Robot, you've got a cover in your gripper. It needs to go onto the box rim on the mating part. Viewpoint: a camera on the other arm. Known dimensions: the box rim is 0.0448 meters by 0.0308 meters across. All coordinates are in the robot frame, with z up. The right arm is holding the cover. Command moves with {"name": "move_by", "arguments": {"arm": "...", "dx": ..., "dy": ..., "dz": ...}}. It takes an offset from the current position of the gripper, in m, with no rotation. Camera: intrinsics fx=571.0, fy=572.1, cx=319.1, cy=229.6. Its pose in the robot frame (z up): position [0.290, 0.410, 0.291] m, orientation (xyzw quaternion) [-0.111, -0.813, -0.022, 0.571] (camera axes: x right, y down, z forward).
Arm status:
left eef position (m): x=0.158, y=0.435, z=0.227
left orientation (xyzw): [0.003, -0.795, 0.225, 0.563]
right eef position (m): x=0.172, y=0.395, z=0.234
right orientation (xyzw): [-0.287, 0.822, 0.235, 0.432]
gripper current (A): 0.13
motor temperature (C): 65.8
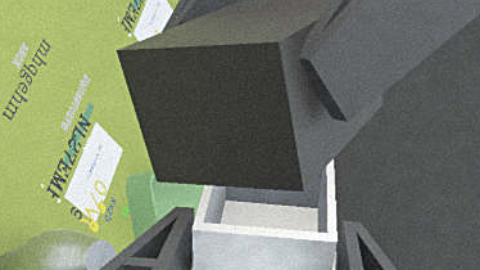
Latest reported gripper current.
0.13 A
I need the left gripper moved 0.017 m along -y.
{"name": "move_by", "arguments": {"arm": "left", "dx": 0.000, "dy": -0.017, "dz": 0.000}}
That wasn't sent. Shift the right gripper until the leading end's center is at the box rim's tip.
{"name": "move_by", "arguments": {"arm": "right", "dx": 0.001, "dy": 0.009, "dz": -0.003}}
